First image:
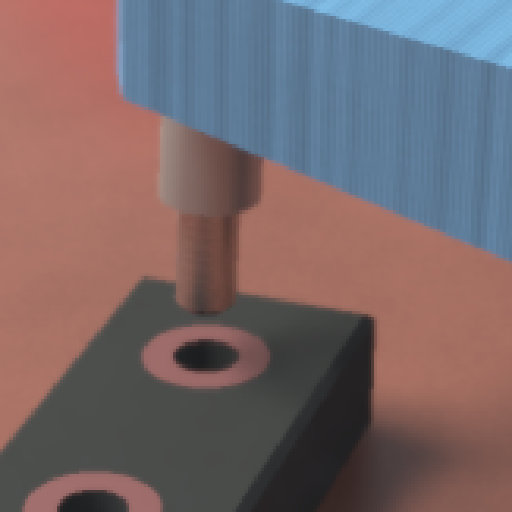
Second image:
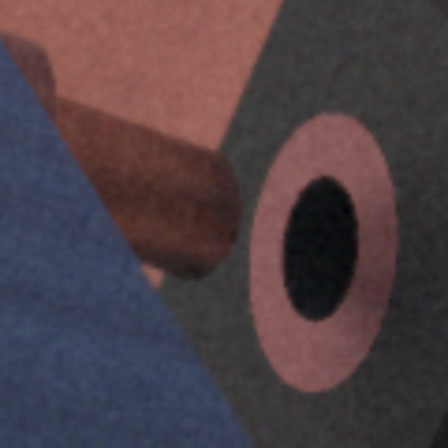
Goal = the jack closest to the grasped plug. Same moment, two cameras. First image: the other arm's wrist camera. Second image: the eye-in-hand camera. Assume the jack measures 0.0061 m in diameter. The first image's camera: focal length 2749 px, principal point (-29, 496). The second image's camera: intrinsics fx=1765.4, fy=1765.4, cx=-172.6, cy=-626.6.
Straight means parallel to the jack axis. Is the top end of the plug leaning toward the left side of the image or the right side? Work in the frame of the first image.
Right side
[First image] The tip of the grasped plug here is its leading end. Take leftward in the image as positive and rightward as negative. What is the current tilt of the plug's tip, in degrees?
2°
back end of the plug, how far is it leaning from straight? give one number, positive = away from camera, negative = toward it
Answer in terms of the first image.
+2°
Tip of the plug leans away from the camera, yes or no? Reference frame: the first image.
No
